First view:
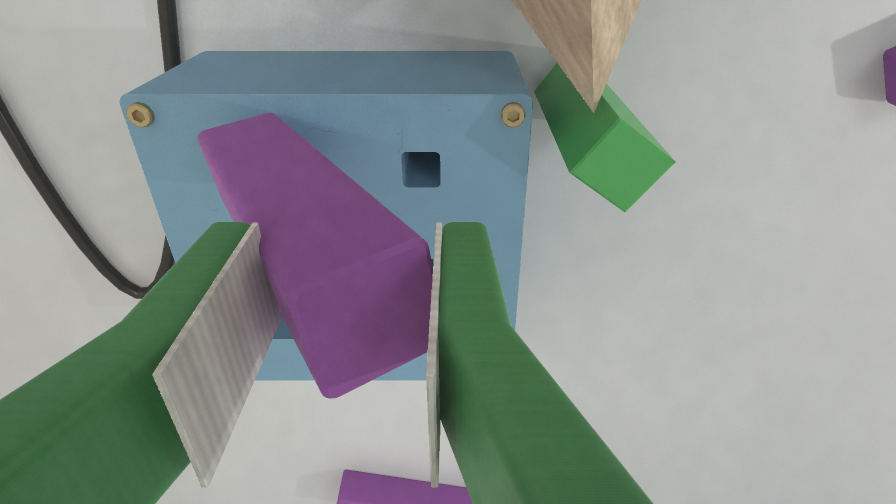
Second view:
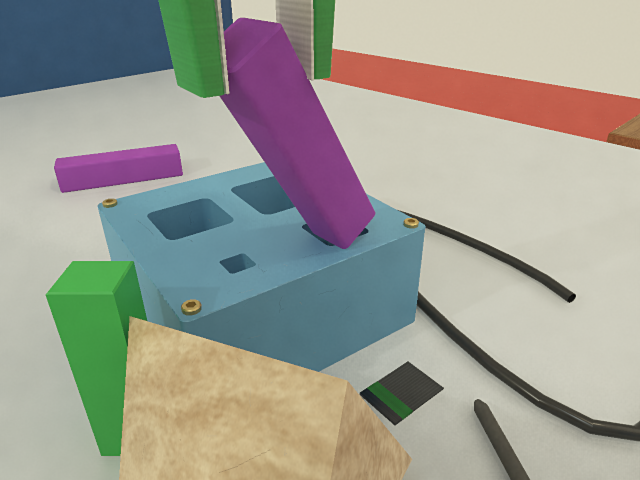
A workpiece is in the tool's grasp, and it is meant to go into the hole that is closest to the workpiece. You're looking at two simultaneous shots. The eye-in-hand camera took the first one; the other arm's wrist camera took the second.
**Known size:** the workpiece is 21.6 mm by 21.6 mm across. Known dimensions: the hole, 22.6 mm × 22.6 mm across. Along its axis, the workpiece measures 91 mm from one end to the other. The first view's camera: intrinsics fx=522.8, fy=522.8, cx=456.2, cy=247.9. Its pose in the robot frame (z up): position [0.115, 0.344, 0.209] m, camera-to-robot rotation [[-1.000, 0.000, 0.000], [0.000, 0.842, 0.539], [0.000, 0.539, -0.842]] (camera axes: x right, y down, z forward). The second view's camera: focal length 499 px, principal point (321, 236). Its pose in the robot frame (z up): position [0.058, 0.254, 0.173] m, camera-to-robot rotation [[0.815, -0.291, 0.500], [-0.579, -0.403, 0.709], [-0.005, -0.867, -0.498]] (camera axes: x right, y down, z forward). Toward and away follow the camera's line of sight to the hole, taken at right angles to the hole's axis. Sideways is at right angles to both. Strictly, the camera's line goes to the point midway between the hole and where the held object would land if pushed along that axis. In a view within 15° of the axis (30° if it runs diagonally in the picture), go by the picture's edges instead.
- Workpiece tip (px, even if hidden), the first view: (249, 157)
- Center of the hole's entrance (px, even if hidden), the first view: (260, 169)
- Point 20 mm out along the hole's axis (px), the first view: (236, 201)
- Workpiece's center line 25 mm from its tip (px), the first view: (270, 185)
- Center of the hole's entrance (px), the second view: (335, 228)
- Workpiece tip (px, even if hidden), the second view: (344, 223)
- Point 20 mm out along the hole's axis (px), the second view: (335, 187)
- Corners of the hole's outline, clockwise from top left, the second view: (299, 226), (340, 212), (371, 231), (329, 247)
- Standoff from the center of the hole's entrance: 5 mm
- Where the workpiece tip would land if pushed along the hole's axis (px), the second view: (343, 234)
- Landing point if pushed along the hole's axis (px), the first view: (255, 150)
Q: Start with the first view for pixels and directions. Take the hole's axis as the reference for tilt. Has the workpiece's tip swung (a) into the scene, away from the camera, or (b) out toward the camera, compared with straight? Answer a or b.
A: a
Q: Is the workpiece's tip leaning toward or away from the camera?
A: It's leaning away from the camera.
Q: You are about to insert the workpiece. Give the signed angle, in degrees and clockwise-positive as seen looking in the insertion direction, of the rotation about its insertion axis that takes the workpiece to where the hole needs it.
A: +7°
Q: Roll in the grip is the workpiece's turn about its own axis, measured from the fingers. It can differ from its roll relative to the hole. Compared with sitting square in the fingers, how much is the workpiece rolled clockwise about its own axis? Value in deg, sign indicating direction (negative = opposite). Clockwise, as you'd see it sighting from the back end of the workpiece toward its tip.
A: -9
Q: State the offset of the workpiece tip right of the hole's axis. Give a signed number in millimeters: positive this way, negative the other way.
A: -4
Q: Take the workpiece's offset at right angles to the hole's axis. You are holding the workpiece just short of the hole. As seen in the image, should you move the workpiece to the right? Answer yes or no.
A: Yes
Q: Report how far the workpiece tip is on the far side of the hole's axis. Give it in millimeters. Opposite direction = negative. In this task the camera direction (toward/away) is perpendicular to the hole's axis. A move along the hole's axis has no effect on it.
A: -4
